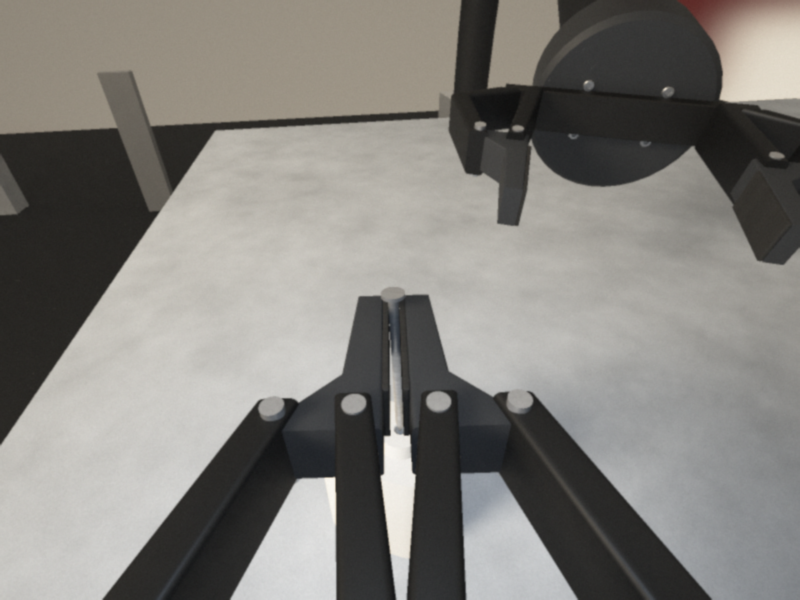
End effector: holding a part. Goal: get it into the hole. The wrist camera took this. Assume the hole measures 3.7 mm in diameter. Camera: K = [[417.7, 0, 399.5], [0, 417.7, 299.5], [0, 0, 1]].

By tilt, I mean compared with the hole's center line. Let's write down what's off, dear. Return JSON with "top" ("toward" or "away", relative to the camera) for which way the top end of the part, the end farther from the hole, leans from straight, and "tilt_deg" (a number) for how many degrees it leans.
{"top": "away", "tilt_deg": 4}
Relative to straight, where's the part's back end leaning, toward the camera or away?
It's leaning away from the camera.
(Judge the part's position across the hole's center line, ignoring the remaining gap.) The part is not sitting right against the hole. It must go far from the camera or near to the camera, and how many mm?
Far from the camera, by 0.6 mm.
